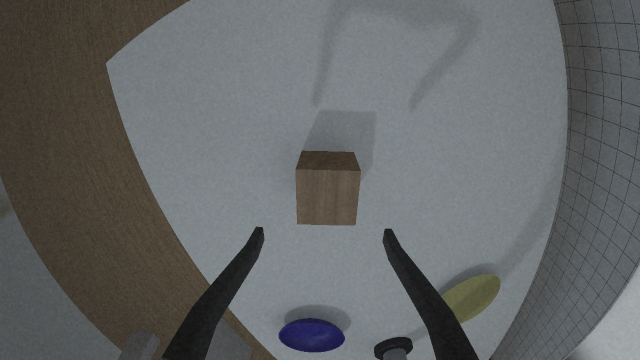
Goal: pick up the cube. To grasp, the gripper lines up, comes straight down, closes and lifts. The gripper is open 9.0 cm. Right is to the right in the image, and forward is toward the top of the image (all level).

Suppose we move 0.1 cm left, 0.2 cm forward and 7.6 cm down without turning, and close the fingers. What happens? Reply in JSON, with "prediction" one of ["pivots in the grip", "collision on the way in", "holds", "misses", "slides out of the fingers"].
{"prediction": "holds"}
